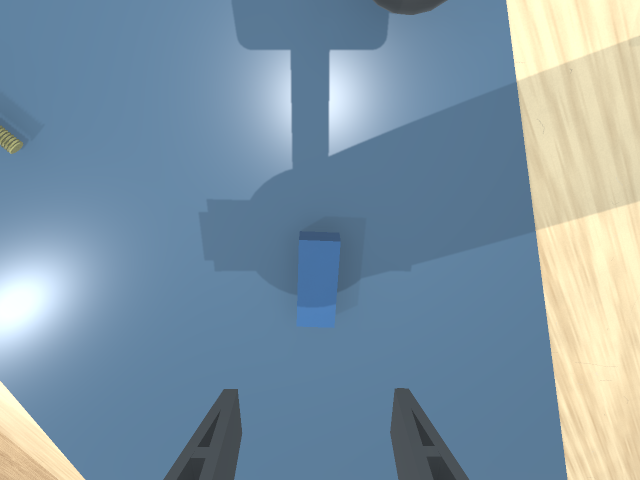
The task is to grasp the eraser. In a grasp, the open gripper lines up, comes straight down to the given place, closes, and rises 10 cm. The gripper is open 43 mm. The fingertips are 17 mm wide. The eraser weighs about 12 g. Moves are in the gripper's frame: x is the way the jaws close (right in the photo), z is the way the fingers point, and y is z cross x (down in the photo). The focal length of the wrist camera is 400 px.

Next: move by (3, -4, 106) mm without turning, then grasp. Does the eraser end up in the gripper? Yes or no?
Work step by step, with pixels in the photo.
Open fingertips: (280, 242) and (363, 242)
Their height above the table: 15 mm
Way in: clear.
Between the pads: nothing. They close 3 mm short of it.
Answer: No

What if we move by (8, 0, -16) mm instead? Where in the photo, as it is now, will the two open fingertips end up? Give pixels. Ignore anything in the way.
(263, 462) and (437, 462)

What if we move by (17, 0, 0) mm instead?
(300, 411) and (452, 410)

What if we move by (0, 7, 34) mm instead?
(257, 350) and (374, 350)

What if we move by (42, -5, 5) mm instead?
(388, 382) and (536, 382)

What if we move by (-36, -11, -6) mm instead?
(90, 400) and (259, 399)

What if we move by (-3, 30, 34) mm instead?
(254, 399) and (364, 399)

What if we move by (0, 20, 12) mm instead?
(251, 426) and (381, 426)

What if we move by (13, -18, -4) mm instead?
(282, 372) and (451, 372)
